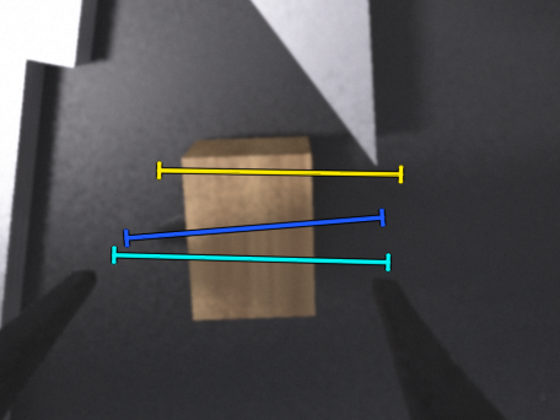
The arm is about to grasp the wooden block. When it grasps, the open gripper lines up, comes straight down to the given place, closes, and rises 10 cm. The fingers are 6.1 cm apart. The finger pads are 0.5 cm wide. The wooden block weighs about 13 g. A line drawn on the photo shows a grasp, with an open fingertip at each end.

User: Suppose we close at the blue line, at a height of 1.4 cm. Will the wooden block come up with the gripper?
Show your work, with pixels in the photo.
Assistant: Open fingertips: (126, 238) and (382, 217)
Way in: clear.
The fingers overlap it by 0.6 cm from their tips.
Width at the pads: 2.7 cm
Once gripped, the pads press on it head-on.
Weight: about 13 g
Center of mass: (253, 224), 0.1 cm horizontally from the middle of where it's gripped
The pads can hold that.
Answer: Yes.
